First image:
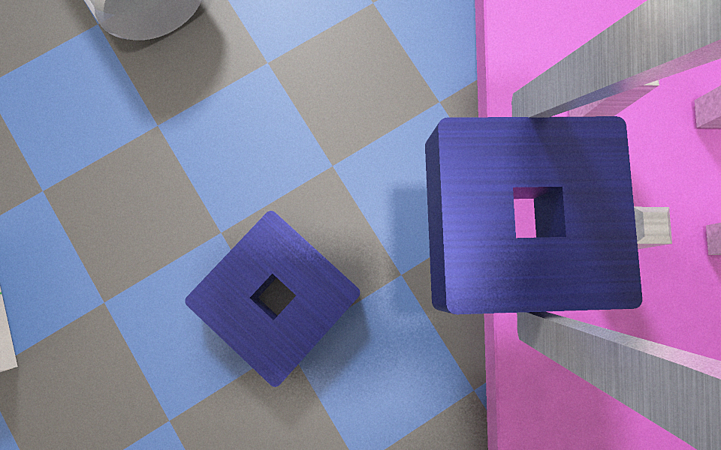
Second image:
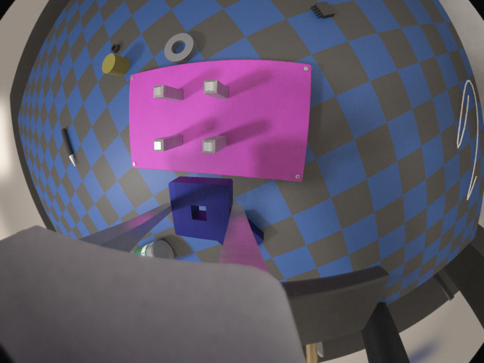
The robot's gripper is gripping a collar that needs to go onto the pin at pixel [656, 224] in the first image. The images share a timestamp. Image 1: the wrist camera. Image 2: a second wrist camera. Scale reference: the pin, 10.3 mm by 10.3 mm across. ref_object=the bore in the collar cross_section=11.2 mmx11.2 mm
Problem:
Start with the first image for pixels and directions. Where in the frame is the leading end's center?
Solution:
(513, 221)

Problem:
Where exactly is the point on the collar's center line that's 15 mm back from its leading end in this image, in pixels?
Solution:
(537, 212)

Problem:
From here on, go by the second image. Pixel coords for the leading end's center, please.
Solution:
(205, 204)

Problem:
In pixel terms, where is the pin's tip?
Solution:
(207, 146)

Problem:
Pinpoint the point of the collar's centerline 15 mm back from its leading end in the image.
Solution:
(199, 212)

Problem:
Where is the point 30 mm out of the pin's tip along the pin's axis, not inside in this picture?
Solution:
(191, 153)

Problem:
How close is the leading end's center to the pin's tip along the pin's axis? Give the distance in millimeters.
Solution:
10.7 mm

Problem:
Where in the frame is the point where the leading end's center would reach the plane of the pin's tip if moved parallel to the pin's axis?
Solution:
(209, 198)

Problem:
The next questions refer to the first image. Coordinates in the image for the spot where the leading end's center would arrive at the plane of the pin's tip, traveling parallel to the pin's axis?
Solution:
(500, 226)

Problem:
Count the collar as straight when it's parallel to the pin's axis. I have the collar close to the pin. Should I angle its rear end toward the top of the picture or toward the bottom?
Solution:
Top

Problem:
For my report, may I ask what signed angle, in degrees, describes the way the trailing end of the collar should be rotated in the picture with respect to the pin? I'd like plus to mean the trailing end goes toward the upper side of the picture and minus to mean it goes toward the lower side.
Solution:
+1.8°

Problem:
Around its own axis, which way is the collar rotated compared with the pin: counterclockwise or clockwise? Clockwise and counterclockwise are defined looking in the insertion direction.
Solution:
Counterclockwise

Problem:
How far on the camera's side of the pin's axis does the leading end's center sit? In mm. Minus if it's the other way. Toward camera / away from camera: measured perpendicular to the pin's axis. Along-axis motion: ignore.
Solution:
41.0

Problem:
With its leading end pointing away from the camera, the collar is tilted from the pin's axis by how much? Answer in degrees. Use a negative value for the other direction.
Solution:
-2.1
